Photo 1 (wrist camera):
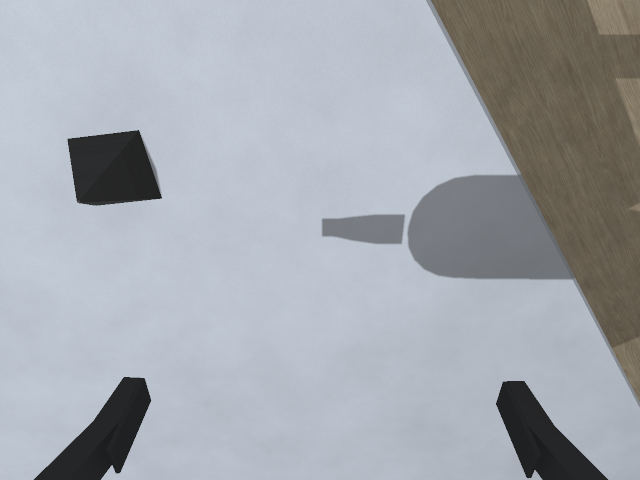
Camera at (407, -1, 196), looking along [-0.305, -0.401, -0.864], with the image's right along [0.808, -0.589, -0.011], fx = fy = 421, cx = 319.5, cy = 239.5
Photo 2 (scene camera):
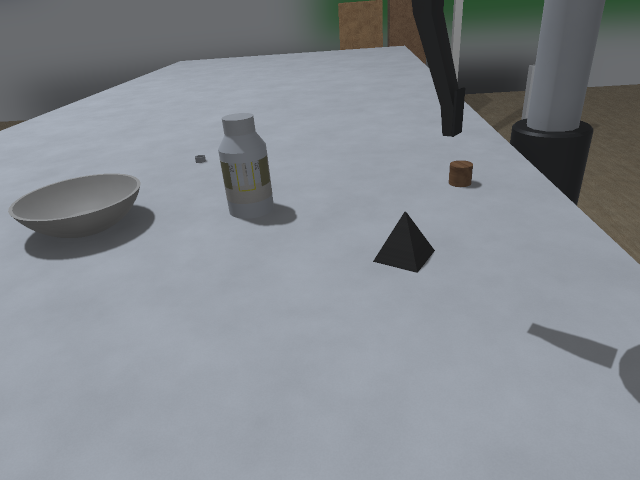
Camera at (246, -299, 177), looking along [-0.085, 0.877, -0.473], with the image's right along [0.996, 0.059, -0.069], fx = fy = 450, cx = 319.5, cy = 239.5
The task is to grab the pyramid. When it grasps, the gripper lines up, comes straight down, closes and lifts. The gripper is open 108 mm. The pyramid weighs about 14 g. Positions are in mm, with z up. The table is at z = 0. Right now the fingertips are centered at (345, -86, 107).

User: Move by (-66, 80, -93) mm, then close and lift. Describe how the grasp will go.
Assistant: It's held firmly, and lifts cleanly.

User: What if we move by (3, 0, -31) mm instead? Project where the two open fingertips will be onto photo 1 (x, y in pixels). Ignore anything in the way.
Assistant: (183, 318) and (475, 320)

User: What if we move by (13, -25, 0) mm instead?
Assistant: (234, 415) and (570, 419)

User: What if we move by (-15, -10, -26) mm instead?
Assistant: (166, 365) and (448, 368)

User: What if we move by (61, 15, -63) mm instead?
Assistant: (289, 168) and (574, 169)
